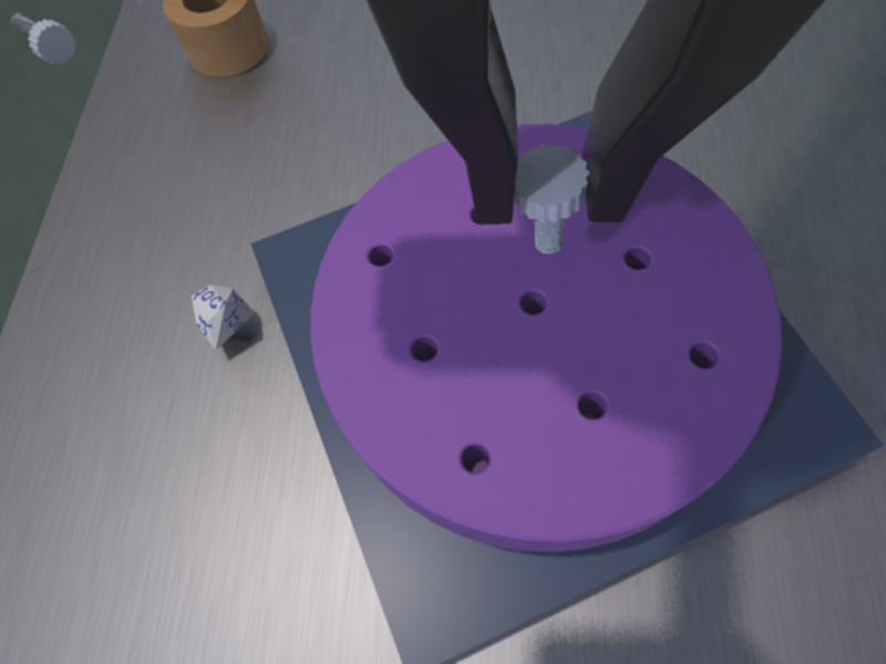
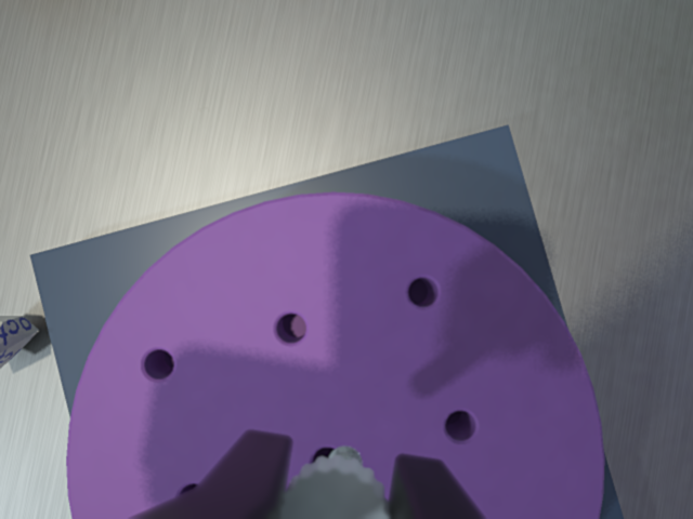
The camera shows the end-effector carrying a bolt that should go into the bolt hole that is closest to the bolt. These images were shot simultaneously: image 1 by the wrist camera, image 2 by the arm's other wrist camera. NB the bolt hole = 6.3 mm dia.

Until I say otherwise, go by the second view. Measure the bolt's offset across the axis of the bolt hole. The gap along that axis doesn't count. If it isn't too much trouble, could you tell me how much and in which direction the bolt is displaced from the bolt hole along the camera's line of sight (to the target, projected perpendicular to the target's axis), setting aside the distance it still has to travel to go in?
5.7 mm toward the camera
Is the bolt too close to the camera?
Yes.
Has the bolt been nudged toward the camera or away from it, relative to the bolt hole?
Toward it
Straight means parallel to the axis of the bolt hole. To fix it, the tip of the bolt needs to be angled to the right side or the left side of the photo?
It needs to be angled to the left side.
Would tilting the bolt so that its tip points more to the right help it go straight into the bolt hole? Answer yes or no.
no
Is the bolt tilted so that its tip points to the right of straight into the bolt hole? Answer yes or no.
yes
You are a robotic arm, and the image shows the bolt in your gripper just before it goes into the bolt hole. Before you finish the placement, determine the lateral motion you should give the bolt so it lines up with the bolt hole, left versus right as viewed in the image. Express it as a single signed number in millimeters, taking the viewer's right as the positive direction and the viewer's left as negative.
-3.4 mm
